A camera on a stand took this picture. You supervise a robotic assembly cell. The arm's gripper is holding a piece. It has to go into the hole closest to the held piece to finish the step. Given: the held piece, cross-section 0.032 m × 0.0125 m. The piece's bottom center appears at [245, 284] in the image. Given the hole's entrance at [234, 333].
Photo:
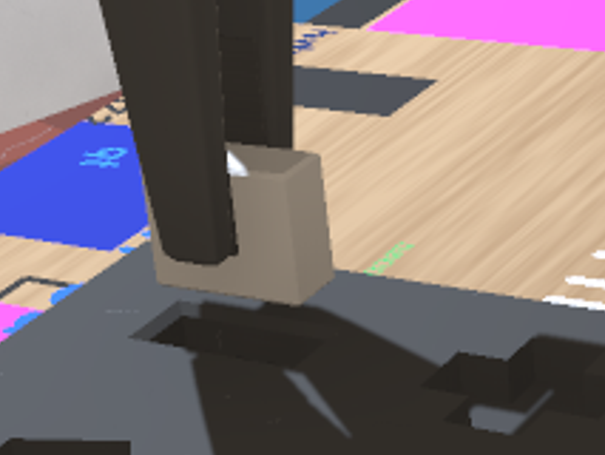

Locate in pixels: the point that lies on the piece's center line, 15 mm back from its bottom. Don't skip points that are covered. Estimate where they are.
[236, 211]
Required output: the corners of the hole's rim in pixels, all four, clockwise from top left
[142, 335], [181, 305], [327, 330], [289, 361]
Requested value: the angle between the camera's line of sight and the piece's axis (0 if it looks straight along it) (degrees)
66°
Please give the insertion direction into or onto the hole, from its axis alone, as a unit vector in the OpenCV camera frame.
[0.12, 0.91, 0.40]
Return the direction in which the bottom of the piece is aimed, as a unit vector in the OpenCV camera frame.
[0.13, 0.91, 0.39]
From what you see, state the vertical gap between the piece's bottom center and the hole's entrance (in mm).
7.1 mm
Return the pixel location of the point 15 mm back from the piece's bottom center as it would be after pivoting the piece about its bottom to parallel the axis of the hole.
[237, 211]
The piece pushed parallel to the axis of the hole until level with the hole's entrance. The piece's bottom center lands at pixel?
[249, 318]
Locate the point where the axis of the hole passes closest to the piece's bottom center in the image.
[229, 299]
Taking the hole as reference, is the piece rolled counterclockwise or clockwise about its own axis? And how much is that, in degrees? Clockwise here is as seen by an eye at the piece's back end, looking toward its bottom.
0°
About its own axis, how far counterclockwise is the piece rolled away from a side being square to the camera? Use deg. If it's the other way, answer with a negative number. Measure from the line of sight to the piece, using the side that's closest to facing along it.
-35
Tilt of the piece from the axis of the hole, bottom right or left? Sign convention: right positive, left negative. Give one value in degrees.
1
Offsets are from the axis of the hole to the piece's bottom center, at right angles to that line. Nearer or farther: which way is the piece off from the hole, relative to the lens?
Farther
